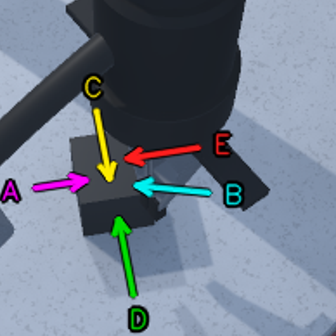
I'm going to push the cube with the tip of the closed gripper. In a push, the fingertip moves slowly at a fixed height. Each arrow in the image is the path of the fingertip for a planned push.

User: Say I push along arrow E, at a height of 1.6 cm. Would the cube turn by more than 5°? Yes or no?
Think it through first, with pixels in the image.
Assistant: The push goes from (198, 147) to (127, 158).
In the image, it goes mostly left.
The center of mass is at (112, 182). Projected to the push's height, it's at (112, 187).
The push's line passes above the center of mass.
Pushing left, above the center of mass, turns it counterclockwise.
Answer: Yes
